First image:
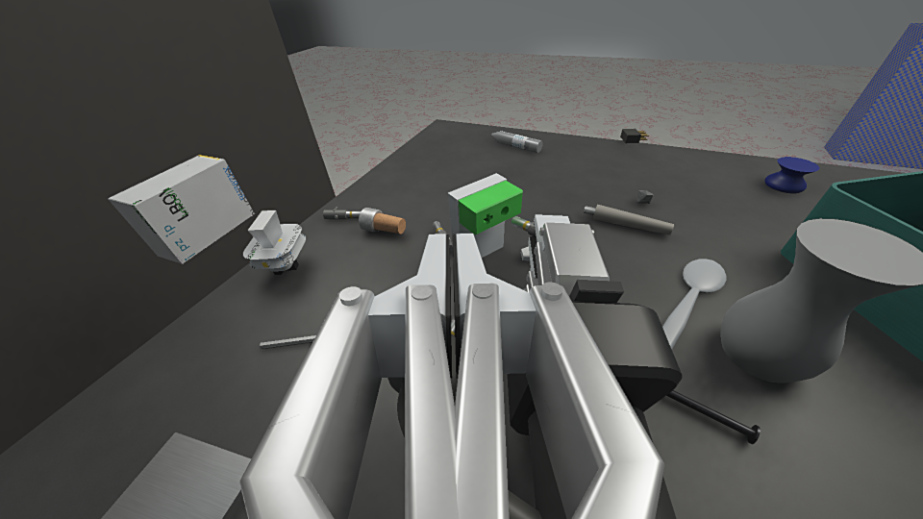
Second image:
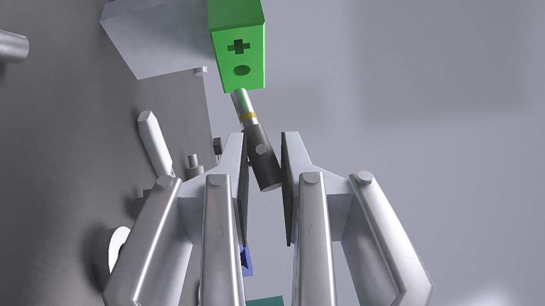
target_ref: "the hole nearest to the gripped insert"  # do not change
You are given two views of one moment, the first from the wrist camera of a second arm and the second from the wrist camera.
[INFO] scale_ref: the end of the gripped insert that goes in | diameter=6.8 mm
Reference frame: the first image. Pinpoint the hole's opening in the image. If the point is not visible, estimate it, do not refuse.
[504, 211]
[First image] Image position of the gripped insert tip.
[514, 220]
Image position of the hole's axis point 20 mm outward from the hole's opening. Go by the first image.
[523, 223]
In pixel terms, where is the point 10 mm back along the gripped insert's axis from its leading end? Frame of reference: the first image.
[524, 225]
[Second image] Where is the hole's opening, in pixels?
[241, 70]
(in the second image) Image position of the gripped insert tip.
[238, 92]
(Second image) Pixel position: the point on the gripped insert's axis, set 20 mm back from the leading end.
[254, 135]
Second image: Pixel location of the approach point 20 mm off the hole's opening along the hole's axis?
[247, 111]
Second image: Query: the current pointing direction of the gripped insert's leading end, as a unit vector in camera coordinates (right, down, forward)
[-0.35, -0.89, 0.29]
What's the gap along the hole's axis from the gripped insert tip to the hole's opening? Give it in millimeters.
11 mm
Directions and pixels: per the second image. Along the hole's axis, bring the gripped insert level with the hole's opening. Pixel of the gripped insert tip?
[235, 71]
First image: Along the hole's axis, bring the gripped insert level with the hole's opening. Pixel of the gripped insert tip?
[504, 214]
